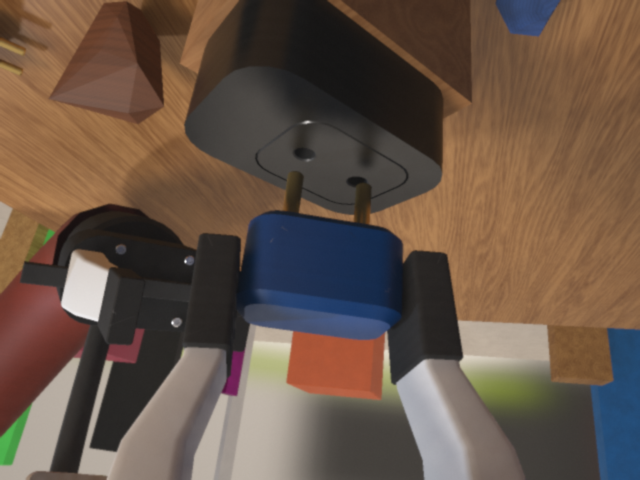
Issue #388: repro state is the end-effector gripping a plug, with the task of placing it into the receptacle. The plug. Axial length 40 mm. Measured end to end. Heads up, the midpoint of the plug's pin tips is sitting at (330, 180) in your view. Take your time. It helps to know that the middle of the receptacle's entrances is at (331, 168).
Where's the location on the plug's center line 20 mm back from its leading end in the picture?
(323, 246)

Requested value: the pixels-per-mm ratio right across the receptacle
3.6

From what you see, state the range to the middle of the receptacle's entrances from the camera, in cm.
13.2 cm

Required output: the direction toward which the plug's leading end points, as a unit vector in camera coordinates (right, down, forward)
[0.10, -0.90, 0.43]

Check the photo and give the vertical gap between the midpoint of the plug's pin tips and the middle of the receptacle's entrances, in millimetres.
3.6

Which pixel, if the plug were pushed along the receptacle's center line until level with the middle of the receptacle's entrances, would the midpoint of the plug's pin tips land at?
(331, 169)

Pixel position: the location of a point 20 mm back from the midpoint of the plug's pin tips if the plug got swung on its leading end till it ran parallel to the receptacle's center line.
(322, 247)

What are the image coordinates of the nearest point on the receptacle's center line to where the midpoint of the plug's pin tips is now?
(330, 180)

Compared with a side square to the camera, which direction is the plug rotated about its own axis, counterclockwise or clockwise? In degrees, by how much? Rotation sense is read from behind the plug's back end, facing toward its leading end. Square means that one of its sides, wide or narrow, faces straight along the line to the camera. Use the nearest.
6.9° clockwise

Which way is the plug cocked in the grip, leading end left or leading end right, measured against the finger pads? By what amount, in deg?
4.7° right

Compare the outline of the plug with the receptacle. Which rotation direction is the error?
Counterclockwise

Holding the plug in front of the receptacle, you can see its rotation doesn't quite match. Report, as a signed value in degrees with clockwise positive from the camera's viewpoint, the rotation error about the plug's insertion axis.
-29.6 degrees

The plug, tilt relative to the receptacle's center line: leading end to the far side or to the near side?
Far side

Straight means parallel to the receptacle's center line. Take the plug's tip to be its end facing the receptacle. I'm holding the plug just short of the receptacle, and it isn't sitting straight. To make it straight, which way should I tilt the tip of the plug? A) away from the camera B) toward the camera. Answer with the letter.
B
